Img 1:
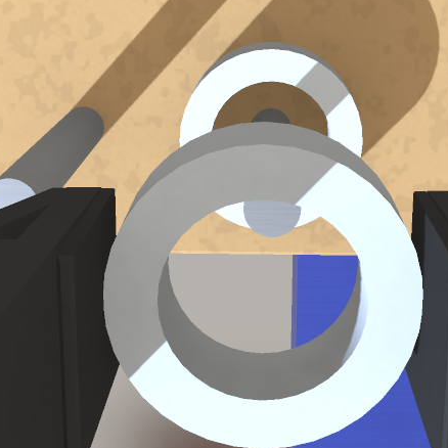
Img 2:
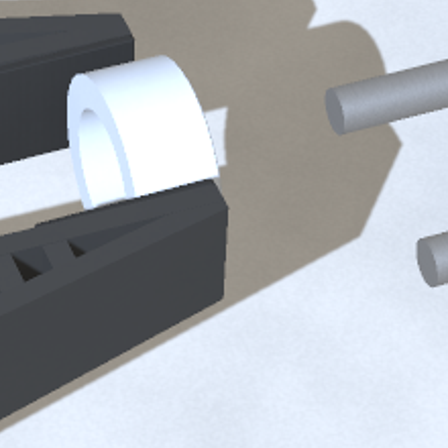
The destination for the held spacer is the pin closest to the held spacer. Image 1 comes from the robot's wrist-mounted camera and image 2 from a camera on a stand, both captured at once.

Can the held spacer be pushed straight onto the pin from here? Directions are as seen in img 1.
Yes. It's lined up and straight, so push it straight on.

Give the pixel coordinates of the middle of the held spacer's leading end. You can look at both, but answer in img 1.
[263, 264]

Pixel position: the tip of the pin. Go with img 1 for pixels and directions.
[272, 209]

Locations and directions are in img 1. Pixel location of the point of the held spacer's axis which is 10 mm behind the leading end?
[262, 296]

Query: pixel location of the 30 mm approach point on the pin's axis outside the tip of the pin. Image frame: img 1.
[273, 286]

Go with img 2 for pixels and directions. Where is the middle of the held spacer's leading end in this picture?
[185, 154]

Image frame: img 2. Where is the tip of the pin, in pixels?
[334, 111]

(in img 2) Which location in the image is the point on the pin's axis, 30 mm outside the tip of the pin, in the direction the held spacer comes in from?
[132, 162]

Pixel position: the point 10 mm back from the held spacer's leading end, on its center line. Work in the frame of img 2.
[116, 171]

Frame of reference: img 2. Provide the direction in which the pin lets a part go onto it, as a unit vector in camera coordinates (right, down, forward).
[0.90, -0.22, 0.38]

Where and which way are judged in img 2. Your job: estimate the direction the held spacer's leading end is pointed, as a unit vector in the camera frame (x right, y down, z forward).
[0.90, -0.21, 0.38]

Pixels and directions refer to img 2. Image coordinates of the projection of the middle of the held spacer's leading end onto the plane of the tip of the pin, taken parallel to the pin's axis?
[337, 116]

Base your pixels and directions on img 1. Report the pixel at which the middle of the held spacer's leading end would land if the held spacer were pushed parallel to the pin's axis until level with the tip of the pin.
[263, 209]

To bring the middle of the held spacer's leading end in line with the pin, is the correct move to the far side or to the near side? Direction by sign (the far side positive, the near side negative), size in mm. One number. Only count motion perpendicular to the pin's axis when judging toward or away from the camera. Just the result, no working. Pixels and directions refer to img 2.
1
